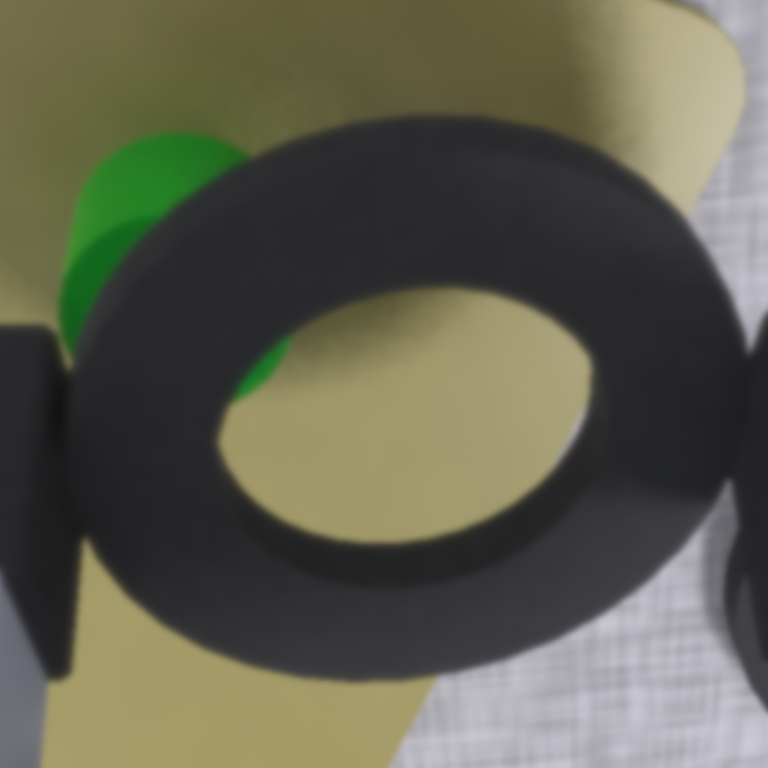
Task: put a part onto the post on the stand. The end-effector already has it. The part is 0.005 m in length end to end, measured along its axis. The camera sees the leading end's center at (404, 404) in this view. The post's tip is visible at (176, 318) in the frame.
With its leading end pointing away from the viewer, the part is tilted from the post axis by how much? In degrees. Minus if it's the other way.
-5
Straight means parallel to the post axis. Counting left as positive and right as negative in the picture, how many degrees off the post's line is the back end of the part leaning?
-3°
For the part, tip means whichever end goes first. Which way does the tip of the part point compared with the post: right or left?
Left
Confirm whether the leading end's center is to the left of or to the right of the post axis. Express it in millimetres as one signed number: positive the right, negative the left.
+17.4
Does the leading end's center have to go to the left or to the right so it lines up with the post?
Left
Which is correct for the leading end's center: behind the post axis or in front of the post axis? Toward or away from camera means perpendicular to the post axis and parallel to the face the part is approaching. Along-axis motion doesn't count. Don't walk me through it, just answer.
Behind
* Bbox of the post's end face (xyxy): [58, 213, 294, 415]
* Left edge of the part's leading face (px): (68, 436)
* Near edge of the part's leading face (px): (406, 113)
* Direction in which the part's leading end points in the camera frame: [-0.13, -0.57, 0.81]
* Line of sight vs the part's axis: 41 degrees
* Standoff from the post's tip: 9.3 mm
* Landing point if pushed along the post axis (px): (394, 340)
